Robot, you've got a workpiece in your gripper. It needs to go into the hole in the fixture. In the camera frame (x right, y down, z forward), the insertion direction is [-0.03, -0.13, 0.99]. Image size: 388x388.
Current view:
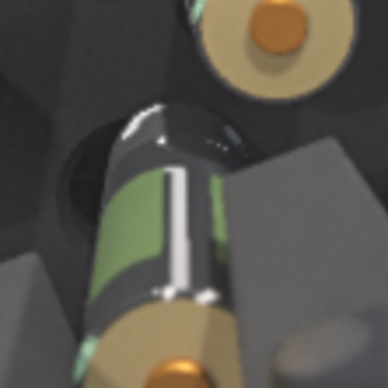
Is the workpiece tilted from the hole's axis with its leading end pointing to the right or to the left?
Right
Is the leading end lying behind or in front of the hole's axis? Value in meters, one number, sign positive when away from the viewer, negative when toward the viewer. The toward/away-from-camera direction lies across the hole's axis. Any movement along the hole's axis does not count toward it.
-0.003
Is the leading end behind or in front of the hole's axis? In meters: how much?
0.003 m in front
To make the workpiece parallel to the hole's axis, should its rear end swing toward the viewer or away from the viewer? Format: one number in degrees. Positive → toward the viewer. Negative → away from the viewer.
1
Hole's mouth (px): [139, 198]
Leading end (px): [177, 170]
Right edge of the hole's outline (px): [211, 193]
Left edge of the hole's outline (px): [68, 204]
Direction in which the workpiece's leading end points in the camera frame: [0.00, -0.14, 0.99]
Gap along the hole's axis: 0.002 m
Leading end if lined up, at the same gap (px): [139, 203]
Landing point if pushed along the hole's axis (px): [177, 166]
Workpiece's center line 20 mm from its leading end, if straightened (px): [185, 235]
